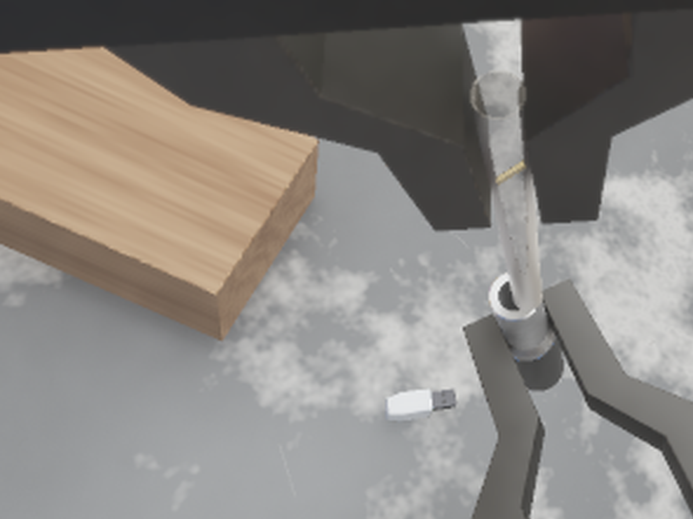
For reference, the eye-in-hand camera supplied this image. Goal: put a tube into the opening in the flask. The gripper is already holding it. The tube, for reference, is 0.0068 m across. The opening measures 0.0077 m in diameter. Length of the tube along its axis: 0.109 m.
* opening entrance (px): (514, 295)
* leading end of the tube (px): (527, 296)
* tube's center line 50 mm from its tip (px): (518, 235)
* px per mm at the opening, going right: 4.3
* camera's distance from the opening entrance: 21.7 cm
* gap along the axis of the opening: 0.4 mm
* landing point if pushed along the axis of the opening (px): (527, 297)
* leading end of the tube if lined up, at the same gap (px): (514, 294)

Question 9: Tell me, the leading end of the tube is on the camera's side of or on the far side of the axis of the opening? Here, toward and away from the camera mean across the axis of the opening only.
camera's side

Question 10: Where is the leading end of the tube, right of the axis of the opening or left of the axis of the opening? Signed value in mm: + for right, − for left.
+2.9

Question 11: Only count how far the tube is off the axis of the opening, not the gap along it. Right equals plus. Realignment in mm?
-2.9 mm

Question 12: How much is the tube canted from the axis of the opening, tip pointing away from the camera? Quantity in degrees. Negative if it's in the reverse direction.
+3

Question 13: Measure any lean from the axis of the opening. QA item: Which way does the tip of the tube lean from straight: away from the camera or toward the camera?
The tip leans 3° away from the camera.
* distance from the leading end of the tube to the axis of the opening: 3.2 mm
